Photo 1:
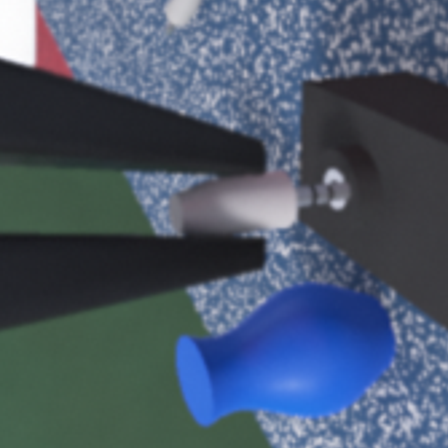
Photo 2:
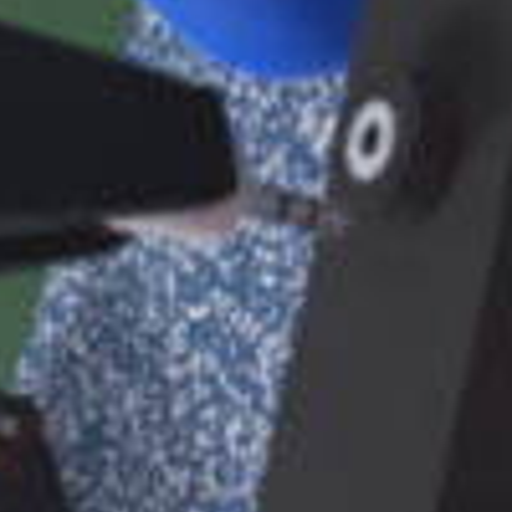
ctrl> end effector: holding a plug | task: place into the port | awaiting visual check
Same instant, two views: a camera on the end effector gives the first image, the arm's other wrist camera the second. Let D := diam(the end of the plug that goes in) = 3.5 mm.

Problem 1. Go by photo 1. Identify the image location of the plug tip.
(347, 190)
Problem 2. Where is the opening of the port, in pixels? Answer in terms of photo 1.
(335, 189)
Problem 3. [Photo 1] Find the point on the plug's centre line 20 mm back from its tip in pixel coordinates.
(252, 202)
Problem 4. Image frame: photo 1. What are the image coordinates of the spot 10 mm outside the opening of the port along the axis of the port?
(291, 196)
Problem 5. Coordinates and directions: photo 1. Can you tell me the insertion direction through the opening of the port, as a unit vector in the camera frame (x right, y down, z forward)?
[0.91, -0.18, 0.37]
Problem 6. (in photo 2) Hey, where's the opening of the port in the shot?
(370, 139)
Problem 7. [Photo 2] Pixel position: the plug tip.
(344, 221)
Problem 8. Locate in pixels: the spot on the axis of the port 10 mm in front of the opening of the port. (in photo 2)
(286, 117)
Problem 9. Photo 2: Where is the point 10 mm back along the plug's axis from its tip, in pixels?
(258, 201)
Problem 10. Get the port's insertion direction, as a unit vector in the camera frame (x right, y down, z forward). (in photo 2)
[0.91, 0.18, 0.37]
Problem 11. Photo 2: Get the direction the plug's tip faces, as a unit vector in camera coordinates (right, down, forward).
[0.89, 0.18, 0.41]
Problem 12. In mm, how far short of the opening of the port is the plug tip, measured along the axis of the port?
3.1 mm
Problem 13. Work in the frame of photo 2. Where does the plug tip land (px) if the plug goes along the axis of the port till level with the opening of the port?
(370, 227)
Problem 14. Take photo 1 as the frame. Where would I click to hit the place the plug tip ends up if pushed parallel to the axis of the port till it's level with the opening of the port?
(360, 187)
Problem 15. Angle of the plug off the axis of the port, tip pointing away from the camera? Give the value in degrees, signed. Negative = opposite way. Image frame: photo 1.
+1
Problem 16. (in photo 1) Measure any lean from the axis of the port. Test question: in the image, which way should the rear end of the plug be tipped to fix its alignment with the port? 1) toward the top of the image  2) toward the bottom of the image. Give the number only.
2
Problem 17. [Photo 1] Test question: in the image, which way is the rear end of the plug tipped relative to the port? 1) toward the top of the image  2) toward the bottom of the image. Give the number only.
1
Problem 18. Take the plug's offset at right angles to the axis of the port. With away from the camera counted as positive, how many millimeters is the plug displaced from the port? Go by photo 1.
-9.4 mm
